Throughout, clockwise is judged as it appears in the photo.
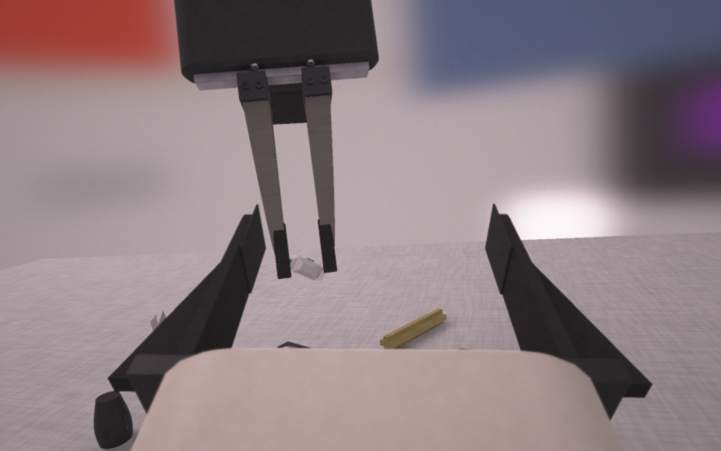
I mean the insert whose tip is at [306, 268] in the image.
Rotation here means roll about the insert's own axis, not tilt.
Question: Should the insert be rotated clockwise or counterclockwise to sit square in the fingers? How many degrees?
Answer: 30° counterclockwise
